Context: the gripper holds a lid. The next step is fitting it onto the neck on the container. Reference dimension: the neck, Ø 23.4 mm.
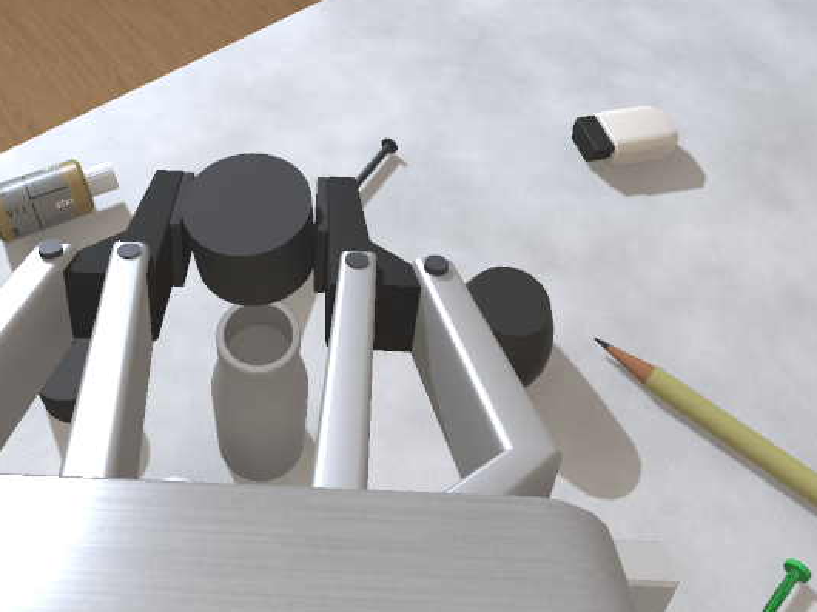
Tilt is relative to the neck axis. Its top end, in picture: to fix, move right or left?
right

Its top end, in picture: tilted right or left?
left

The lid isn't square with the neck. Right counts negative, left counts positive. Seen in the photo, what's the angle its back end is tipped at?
5°

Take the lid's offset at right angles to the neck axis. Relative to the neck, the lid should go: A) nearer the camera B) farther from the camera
B

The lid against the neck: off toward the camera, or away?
toward the camera

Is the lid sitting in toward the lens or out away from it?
in
